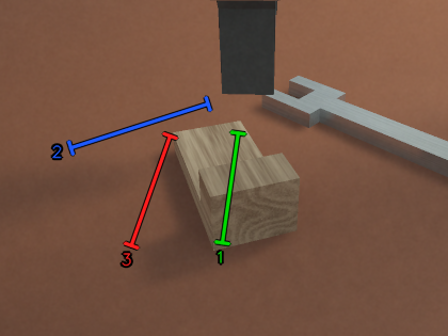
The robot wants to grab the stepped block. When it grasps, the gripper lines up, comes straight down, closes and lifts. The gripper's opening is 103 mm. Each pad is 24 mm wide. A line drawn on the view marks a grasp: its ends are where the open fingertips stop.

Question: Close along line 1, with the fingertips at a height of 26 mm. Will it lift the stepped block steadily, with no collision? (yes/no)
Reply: yes
